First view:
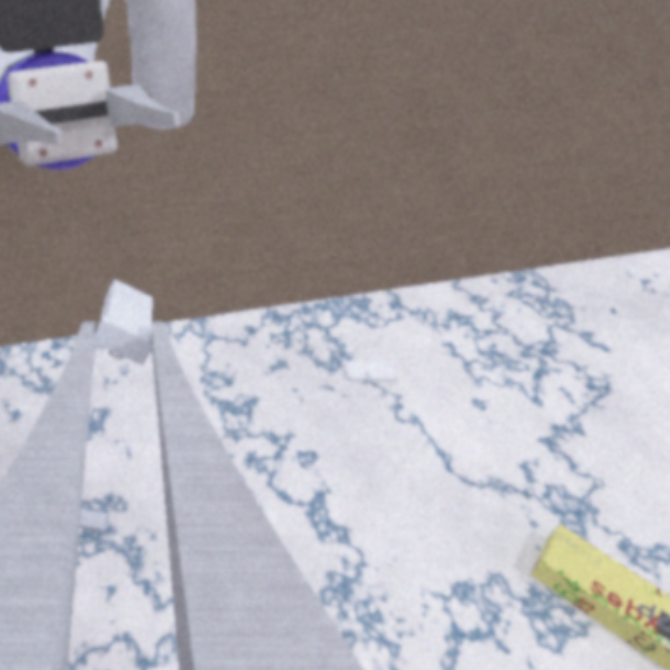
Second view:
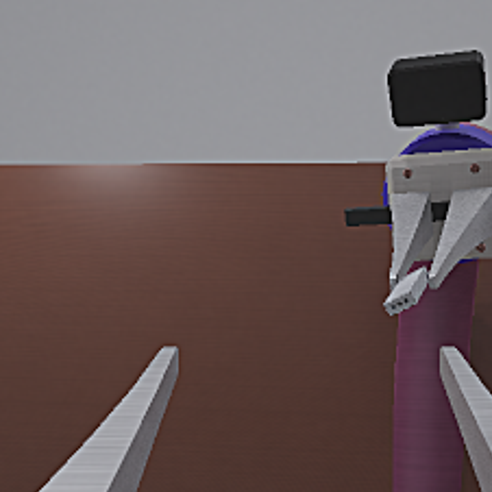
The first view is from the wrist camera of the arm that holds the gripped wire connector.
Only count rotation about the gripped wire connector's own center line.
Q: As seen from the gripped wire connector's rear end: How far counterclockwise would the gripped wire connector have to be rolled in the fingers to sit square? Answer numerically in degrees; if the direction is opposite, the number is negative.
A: 26
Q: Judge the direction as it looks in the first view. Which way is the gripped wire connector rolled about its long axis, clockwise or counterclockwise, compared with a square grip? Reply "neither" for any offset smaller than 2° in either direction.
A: Clockwise
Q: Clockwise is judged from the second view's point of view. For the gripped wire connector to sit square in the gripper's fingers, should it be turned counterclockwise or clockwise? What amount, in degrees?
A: Clockwise, 26°
